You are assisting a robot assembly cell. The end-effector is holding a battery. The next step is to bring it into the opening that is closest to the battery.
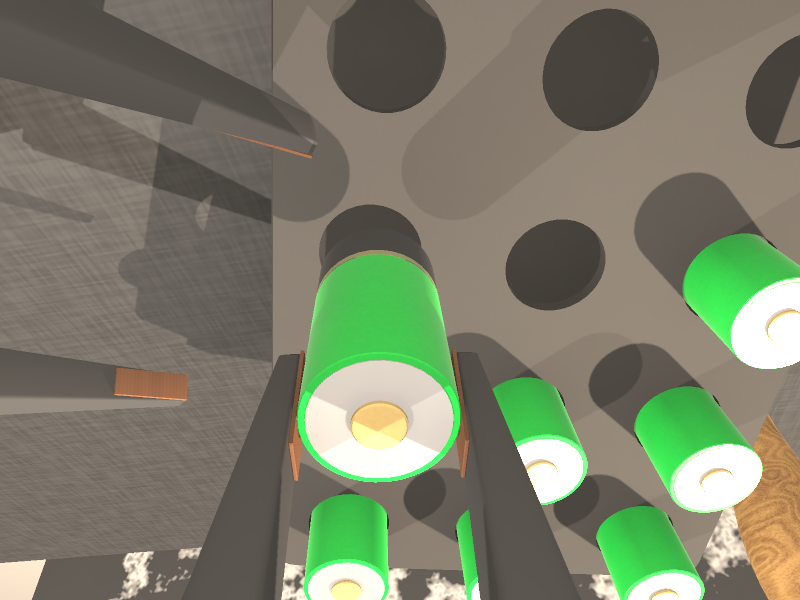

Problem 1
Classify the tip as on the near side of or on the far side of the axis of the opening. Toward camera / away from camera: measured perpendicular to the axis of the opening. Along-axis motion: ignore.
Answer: near side
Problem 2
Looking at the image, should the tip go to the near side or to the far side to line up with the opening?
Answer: far side
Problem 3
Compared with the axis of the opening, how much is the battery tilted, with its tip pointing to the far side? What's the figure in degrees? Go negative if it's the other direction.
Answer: 0
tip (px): (377, 281)
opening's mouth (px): (370, 253)
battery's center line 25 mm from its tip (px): (378, 339)
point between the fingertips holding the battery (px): (378, 367)
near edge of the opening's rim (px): (370, 204)
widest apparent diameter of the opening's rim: 103 px
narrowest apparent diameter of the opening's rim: 94 px
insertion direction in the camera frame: [-0.04, -0.47, 0.88]
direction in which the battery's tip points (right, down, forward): [-0.04, -0.47, 0.88]
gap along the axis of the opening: 25.2 mm
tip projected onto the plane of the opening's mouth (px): (376, 238)
